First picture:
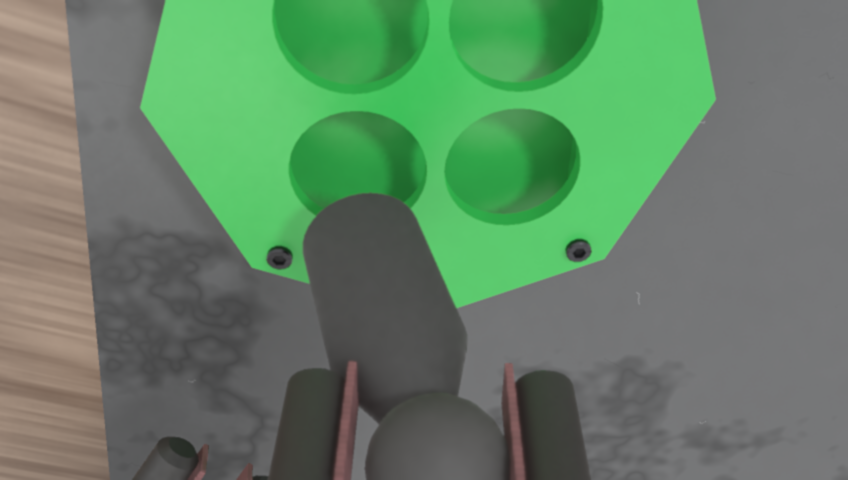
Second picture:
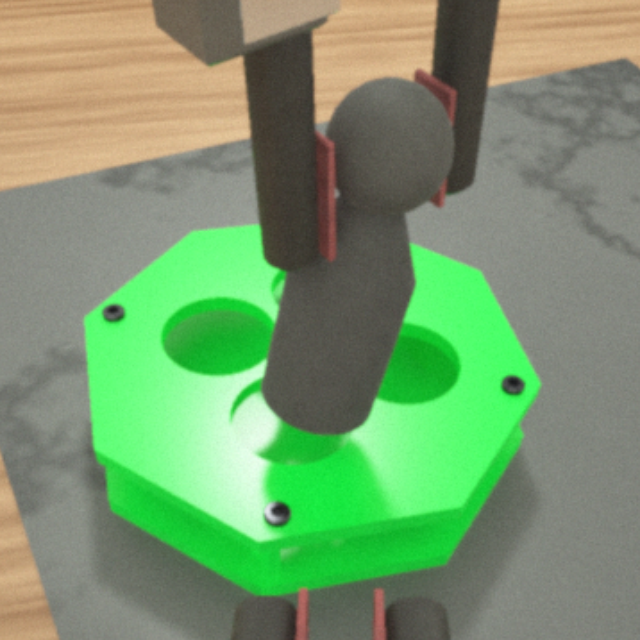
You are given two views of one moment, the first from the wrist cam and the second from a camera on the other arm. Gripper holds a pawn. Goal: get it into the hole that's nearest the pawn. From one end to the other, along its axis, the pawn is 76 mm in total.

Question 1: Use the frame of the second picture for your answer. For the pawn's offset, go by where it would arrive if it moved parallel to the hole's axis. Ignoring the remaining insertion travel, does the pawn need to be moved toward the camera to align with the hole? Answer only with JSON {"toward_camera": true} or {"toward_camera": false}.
{"toward_camera": false}
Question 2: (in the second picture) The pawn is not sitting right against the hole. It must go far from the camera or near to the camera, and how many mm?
Far from the camera, by 7 mm.
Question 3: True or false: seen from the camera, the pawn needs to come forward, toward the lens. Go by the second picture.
False
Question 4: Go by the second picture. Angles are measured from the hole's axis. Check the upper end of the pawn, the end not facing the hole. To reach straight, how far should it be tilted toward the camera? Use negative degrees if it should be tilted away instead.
6°
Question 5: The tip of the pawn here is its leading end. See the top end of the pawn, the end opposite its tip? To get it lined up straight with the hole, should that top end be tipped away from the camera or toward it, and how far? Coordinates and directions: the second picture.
Toward the camera, 6 degrees.
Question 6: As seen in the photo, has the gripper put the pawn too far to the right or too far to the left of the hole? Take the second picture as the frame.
It has put it too far to the right.
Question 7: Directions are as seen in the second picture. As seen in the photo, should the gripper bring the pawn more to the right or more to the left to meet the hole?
It should bring it more to the left.
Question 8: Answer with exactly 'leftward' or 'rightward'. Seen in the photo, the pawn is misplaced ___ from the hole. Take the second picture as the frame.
rightward
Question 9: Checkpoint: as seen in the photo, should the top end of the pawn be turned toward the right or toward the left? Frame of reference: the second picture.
left
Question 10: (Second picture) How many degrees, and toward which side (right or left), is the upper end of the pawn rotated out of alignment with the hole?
11° to the right
